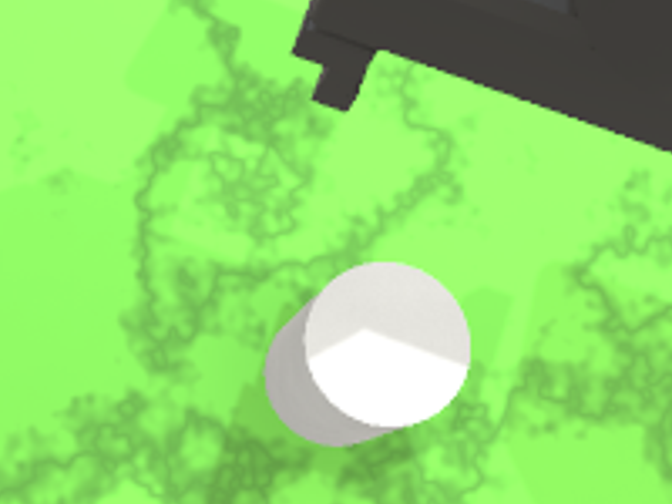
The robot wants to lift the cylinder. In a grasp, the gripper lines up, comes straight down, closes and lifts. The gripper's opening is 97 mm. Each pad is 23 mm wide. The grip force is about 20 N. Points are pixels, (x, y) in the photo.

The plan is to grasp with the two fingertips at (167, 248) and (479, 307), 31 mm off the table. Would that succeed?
No
